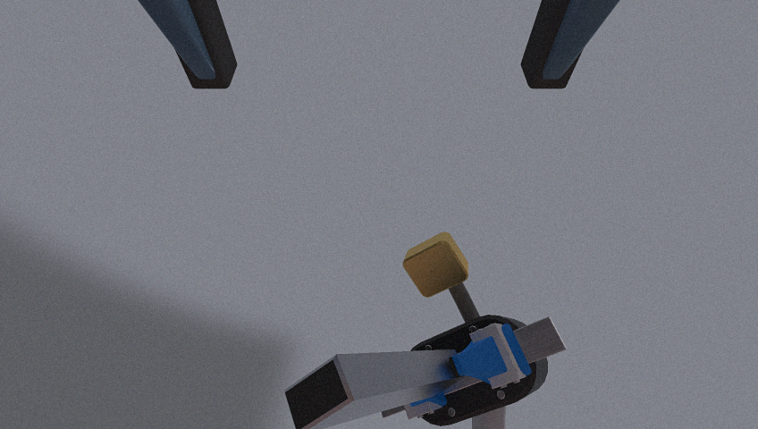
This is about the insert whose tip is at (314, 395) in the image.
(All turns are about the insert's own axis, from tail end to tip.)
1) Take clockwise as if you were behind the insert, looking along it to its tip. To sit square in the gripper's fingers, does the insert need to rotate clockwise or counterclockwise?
counterclockwise

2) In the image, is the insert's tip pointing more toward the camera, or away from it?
toward

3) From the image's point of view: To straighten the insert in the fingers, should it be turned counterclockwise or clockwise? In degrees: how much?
clockwise, 8°
